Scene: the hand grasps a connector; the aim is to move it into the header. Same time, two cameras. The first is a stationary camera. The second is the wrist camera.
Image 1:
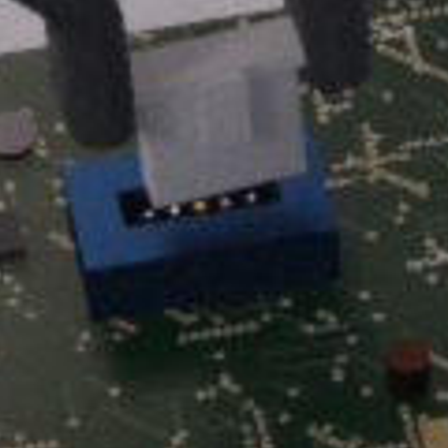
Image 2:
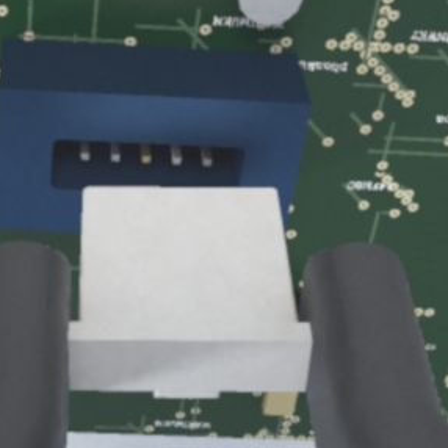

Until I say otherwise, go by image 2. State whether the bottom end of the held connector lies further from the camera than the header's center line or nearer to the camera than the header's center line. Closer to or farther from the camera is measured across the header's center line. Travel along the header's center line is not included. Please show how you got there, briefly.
Image 2: leading end at (179, 208), header at (147, 168)
Image 1: leading end at (224, 174), header at (199, 196)
Let g be the gap along the axis, d the offset away from image 2's camera, and s the offset to the right in image 2
s ≈ 2.7 mm
In image 2 it looks 4.0 mm out along the axis: 0.6 g + 0.8 d - 0.02 s = 4.0
In image 1 it looks 2.3 mm out along the axis: 0.69 g - 0.69 d + 0.22 s = 2.3
Solving: g = 4.3 mm, d = 1.8 mm
Answer: Further

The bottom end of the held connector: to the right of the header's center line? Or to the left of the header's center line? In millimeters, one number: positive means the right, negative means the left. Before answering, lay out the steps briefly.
Leading end at (179, 208), header at (147, 168)
Gap along the axis ≈ 4.3 mm
Pushed straight in, it lands at (176, 180)
Its miss has a component of 27.6 px to the right
Scale that way ≈ 10.34 px/mm
Offset = 27.6 / 10.34 = 2.7 mm
Answer: 2.7

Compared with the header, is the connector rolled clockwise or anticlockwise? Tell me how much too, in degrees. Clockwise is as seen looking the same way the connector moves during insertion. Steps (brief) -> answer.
Across its leading end, its midline runs from (83, 207) to (274, 208)
Matched to the header, that would run from (83, 202) to (273, 214)
So it's rolled about 4° anticlockwise
Answer: 4° anticlockwise

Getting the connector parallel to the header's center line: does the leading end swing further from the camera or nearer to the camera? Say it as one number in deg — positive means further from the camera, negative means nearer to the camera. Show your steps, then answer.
If it were straight, the connector would be seen about 39° from end-on
It's seen about 40° from end-on
Its rear end leans 40 - 39 = 1° further from the camera, so its leading end points nearer to the camera
Answer: 1
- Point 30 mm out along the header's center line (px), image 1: (186, 8)
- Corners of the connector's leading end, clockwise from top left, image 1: (142, 176), (294, 138), (307, 173), (154, 210)
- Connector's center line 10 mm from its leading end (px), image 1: (218, 115)
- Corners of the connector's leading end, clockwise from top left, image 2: (83, 185), (277, 185), (272, 230), (84, 229)
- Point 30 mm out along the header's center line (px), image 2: (166, 403)
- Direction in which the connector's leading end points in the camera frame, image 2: [0.01, -0.61, 0.79]
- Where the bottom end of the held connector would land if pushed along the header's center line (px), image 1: (226, 200)

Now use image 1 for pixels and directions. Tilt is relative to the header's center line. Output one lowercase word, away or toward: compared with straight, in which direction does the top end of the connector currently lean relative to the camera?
toward

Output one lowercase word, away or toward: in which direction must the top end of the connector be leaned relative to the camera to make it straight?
away

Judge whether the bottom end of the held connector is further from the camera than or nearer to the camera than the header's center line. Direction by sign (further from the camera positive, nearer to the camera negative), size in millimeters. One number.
-0.9
